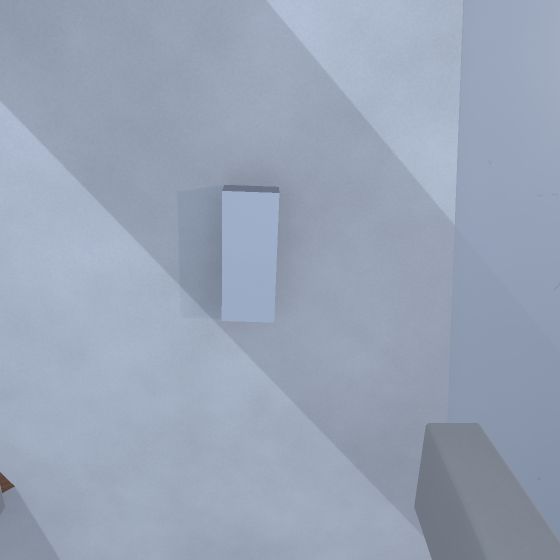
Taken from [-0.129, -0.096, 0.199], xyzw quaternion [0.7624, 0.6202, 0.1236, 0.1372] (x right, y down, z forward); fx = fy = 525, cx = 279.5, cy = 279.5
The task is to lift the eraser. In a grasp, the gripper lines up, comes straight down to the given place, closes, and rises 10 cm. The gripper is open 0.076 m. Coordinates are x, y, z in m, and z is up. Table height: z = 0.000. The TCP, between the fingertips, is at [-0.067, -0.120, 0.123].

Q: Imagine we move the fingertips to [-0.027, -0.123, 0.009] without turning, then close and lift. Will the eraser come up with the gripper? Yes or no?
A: No
